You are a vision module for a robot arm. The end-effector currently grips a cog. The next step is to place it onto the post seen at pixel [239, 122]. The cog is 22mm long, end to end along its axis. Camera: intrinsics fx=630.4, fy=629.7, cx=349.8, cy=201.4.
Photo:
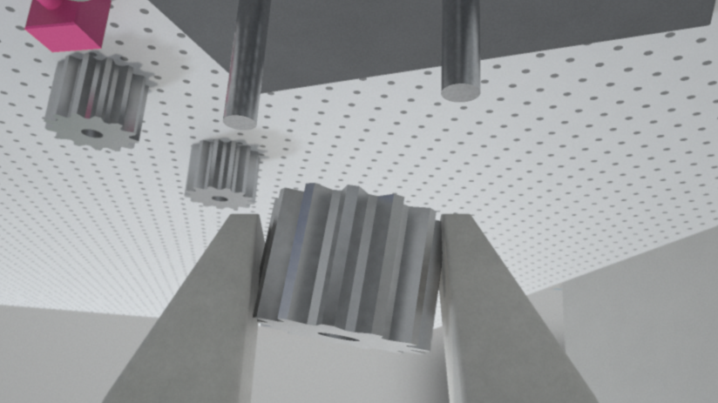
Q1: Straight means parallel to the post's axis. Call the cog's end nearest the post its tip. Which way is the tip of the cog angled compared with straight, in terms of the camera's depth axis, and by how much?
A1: Toward the camera, 2°

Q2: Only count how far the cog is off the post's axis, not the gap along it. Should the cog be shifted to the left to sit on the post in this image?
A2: Yes

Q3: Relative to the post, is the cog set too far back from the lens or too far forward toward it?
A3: Too far forward toward the lens, 12 mm.

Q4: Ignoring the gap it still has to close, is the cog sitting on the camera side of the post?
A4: Yes

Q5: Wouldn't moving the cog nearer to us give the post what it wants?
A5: No

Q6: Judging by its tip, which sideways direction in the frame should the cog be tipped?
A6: Left

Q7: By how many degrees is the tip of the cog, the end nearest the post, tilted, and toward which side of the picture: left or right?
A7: 6° to the right
